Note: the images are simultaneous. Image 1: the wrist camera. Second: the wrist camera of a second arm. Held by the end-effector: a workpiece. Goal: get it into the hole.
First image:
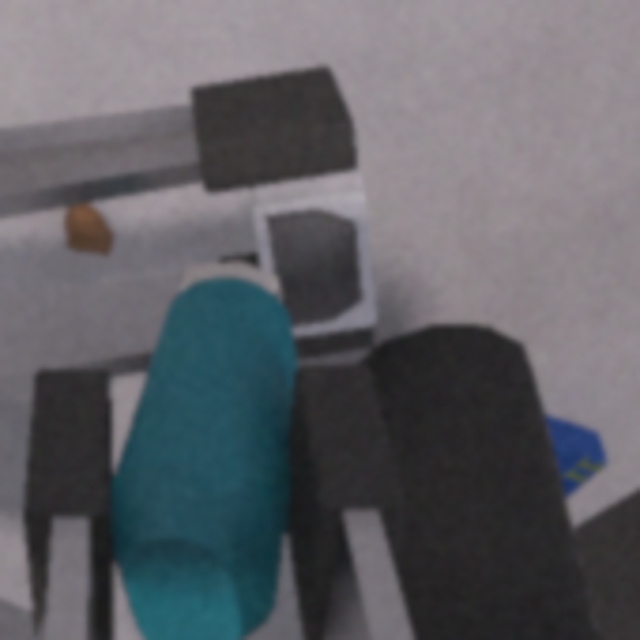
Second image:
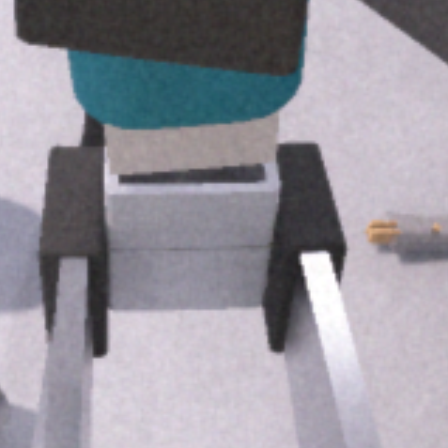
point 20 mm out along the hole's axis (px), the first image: (331, 353)
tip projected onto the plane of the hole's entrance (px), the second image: (185, 210)
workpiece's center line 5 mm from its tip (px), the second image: (188, 101)
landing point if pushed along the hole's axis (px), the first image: (238, 270)
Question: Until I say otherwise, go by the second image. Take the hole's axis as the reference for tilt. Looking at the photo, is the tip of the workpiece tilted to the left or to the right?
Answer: To the right.
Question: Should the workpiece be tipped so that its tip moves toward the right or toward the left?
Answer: Its tip should move toward the left.
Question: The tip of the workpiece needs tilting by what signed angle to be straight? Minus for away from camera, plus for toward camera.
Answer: +8.2°
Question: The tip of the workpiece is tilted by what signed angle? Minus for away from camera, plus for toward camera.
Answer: -8.2°
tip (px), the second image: (189, 132)
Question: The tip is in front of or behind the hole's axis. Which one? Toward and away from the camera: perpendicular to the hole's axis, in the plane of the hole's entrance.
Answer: in front
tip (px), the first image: (242, 322)
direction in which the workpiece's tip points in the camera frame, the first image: [0.15, -0.36, 0.92]
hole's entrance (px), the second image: (190, 152)
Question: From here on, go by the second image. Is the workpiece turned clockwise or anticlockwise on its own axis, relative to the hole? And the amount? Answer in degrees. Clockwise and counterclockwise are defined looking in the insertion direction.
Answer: 1.5 degrees anticlockwise
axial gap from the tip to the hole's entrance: 12.4 mm
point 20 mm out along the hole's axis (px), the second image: (196, 22)
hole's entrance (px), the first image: (316, 267)
